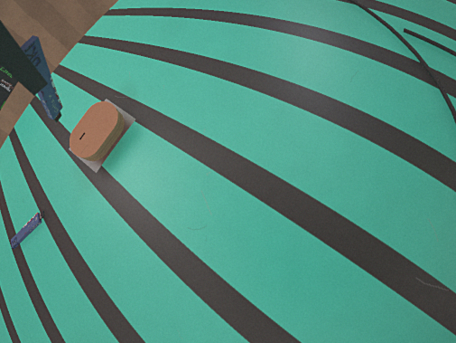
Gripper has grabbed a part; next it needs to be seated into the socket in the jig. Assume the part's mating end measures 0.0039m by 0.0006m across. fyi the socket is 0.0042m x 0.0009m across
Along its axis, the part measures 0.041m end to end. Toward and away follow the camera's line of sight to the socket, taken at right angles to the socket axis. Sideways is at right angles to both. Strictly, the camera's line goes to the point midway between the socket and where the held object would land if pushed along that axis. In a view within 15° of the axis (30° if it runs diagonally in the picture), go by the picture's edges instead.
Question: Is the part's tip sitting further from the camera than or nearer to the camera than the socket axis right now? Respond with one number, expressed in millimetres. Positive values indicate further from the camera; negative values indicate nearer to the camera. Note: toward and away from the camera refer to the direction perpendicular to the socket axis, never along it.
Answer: -3.0
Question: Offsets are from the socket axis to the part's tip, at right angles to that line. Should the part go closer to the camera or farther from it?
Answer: Farther
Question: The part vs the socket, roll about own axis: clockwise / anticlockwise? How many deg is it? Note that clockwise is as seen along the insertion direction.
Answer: Hard to tell from this view: somewhere between 7° anticlockwise and 44° anticlockwise. A closer look or another angle would help.
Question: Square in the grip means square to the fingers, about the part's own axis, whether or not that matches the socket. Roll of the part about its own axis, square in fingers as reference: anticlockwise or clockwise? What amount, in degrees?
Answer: Unclear from this view: probably between 11° anticlockwise and 48° anticlockwise. A closer look or another angle would help.
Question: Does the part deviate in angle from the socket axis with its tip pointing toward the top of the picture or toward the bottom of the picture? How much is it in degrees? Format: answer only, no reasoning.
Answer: 20° down
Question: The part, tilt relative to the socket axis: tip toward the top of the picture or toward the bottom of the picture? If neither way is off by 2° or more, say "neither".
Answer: down
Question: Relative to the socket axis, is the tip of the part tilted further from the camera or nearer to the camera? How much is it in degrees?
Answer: 6° further
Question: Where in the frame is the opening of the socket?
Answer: (82, 136)
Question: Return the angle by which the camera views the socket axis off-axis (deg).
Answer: 33
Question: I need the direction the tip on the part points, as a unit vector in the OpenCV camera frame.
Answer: [-0.17, 0.35, 0.92]
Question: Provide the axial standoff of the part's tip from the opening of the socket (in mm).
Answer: 27.6
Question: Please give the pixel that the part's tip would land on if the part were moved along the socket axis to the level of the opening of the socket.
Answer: (87, 136)
